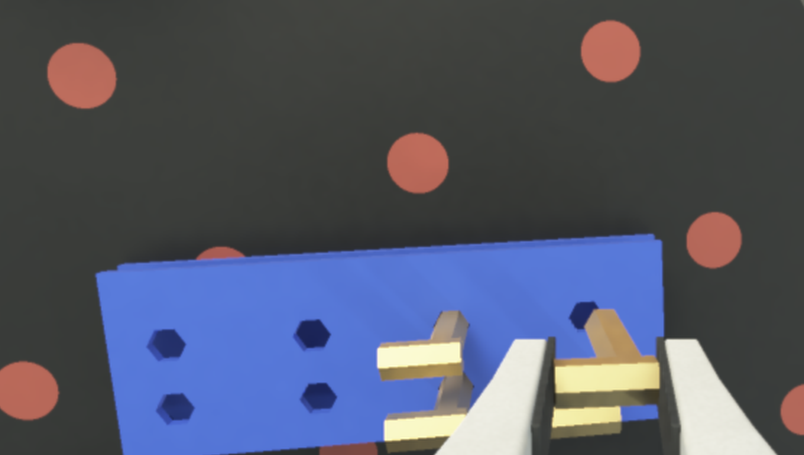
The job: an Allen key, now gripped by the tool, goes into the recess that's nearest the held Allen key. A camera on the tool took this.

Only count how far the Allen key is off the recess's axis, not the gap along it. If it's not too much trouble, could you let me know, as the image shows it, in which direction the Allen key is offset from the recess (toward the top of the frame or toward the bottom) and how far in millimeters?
Toward the top of the frame, 6.1 mm

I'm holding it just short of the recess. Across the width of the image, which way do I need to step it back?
To the left.
